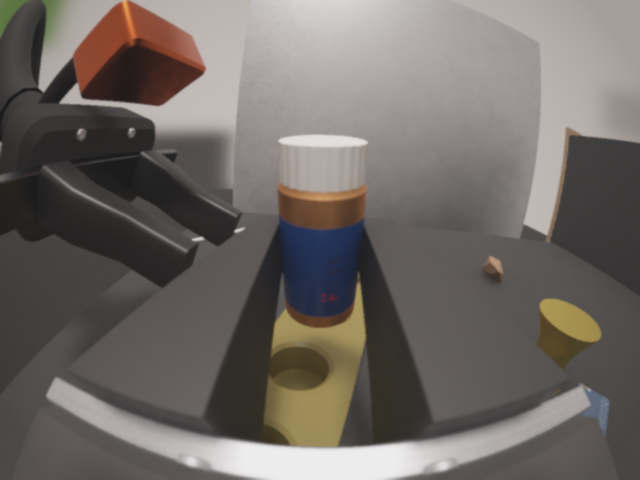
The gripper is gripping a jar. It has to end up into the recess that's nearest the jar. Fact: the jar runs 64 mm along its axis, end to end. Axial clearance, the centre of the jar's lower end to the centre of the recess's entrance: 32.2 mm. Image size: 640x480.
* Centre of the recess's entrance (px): (298, 363)
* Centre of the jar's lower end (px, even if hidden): (319, 306)
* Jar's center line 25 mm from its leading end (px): (320, 254)
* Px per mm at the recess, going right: 2.2
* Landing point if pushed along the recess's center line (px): (313, 361)

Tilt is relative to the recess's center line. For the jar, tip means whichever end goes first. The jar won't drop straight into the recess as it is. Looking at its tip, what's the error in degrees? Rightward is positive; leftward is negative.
+4°

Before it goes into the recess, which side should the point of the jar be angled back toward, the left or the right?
It should be angled back toward the left.

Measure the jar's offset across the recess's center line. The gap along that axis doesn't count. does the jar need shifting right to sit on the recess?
no

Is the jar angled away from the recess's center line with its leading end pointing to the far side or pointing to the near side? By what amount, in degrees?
10 deg to the far side

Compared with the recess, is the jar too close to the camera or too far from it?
Too far

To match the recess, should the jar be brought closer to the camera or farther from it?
Closer
